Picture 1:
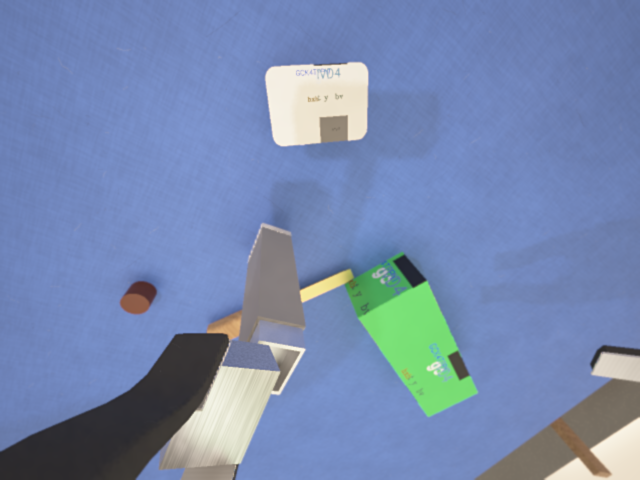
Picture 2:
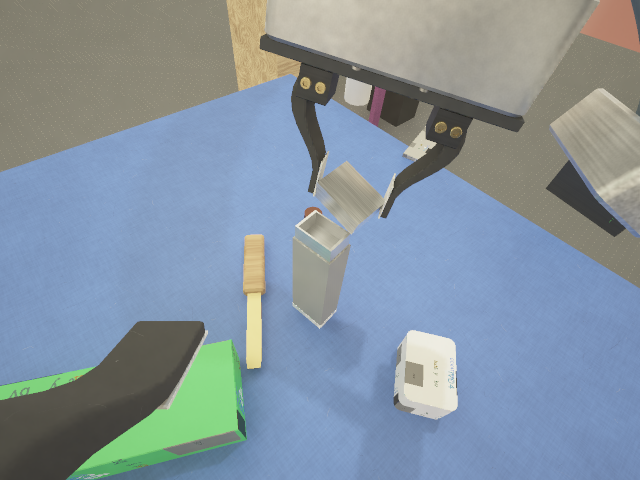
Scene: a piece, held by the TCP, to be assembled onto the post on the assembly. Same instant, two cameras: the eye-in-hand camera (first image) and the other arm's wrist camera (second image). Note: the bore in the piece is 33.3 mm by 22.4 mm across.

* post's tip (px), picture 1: (270, 369)
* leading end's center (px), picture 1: (218, 383)
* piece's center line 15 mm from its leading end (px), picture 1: (222, 415)
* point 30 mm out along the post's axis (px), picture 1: (270, 444)
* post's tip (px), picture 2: (322, 229)
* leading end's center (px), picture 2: (346, 203)
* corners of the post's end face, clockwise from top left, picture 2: (295, 225), (315, 209), (350, 233), (331, 251)
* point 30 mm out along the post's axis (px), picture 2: (326, 197)
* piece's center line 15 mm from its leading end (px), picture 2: (351, 192)
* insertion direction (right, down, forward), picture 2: [-0.06, 0.61, 0.79]
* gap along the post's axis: 10.9 mm
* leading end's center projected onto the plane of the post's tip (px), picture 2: (344, 214)
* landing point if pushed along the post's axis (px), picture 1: (222, 359)

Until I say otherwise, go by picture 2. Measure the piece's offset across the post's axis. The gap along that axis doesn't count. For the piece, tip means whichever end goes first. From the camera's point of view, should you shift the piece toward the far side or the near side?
The near side

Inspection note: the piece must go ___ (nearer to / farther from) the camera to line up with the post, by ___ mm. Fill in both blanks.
Nearer to, 17.0 mm

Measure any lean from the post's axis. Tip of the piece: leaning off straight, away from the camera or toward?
Away

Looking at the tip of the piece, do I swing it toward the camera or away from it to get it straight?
Toward

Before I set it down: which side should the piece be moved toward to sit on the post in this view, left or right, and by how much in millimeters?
Left, 13.1 millimeters

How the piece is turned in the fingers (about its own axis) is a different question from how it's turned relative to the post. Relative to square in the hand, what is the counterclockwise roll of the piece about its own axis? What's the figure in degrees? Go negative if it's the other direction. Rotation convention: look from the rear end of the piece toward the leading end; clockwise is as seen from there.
-28

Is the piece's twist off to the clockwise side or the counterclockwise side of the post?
clockwise
